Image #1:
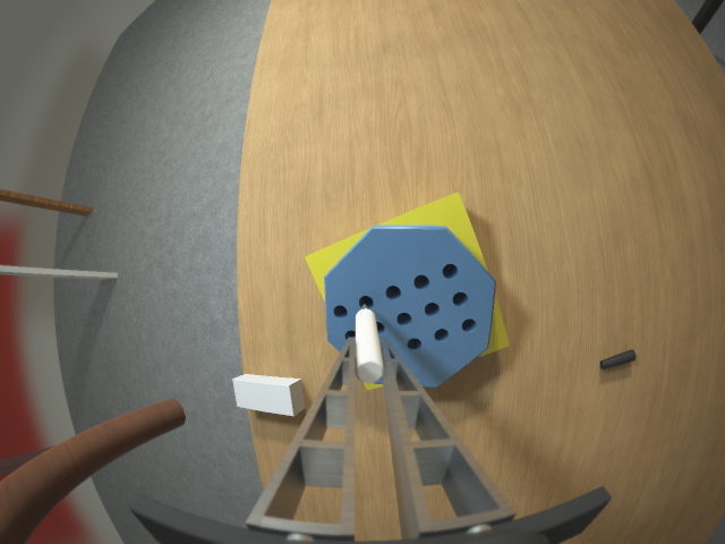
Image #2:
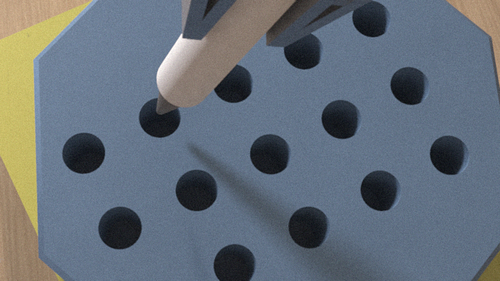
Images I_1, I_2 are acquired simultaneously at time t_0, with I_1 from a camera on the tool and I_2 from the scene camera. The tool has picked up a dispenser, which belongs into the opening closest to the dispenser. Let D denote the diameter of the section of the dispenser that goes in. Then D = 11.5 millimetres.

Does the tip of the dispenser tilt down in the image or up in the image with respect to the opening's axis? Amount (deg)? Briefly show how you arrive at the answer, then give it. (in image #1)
Tip at (364, 305)
50 mm back along its center line: (366, 330)
If it were straight, that would be at (349, 329)
The difference has a component of 0.5 px down in the image
At about 1.43 px/mm, that's 0.5 / 1.43 = 0.3 mm
Its tail end leans asin(0.3 / 50) = 0° that way
Answer: 0°

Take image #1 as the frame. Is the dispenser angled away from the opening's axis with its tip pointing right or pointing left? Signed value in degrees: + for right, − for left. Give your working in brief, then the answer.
Tip at (364, 305)
50 mm back along its center line: (366, 330)
If it were straight, that would be at (349, 329)
The difference has a component of 17.1 px right
At about 1.54 px/mm, that's 17.1 / 1.54 = 11.1 mm
Its tail end leans asin(11.1 / 50) = 13° that way, so its tip points left
Answer: -13
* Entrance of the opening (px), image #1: (366, 302)
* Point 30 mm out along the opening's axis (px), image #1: (358, 315)
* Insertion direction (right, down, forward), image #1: [0.21, -0.20, 0.96]
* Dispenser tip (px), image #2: (160, 110)
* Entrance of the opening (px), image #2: (159, 117)
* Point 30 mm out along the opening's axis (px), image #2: (158, 86)
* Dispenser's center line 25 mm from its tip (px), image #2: (180, 84)
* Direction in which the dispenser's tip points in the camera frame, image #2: [-0.31, 0.24, 0.92]
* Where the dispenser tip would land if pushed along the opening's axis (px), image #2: (160, 117)
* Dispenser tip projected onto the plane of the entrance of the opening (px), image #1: (366, 302)
